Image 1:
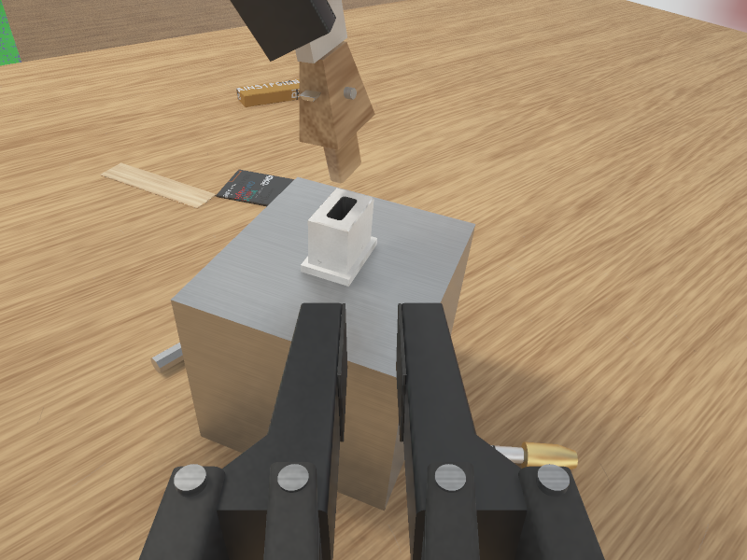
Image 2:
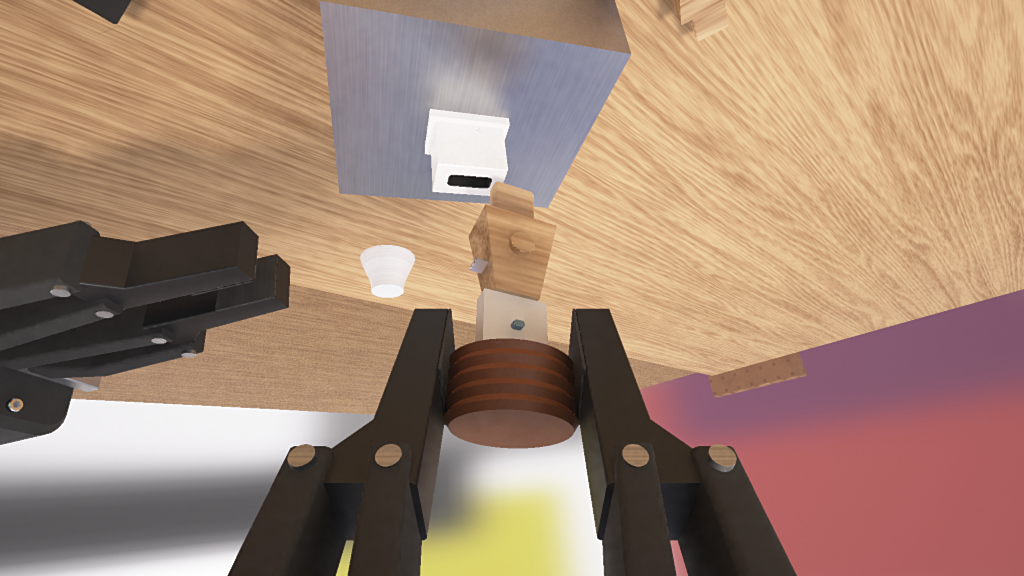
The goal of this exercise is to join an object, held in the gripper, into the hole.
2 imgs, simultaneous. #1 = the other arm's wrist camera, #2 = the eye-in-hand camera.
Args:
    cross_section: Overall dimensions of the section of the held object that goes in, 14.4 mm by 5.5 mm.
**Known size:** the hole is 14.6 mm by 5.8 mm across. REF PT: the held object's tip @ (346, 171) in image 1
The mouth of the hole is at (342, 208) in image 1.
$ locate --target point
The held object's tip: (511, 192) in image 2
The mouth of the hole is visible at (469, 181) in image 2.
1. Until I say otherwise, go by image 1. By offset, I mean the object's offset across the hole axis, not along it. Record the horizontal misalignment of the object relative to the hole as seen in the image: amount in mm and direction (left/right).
1.0 mm right
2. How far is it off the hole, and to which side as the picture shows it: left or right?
1.0 mm to the right
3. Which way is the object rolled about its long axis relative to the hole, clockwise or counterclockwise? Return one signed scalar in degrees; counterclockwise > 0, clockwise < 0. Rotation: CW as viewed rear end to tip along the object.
-9
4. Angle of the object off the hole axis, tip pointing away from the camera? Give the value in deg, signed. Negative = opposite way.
5
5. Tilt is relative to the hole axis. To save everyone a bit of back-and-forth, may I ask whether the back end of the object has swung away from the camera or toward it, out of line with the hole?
Toward
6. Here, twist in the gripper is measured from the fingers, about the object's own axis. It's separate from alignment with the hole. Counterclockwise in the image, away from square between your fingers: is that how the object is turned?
No
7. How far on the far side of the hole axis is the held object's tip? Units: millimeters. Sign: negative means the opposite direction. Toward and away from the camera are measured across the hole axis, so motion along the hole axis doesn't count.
13.9
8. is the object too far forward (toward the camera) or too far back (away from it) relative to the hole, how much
too far back, 13.9 mm
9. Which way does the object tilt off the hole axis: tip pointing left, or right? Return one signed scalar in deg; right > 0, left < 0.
11
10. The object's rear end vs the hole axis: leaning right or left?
Left
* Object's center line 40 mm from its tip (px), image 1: (326, 64)
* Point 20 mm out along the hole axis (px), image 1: (344, 156)
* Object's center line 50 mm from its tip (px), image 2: (511, 317)
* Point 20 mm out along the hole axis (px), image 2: (473, 230)
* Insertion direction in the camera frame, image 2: [-0.10, -0.90, 0.43]
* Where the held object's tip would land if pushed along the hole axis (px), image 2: (509, 176)
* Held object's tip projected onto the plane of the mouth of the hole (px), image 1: (345, 187)
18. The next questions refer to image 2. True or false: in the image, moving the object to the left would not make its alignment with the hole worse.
True
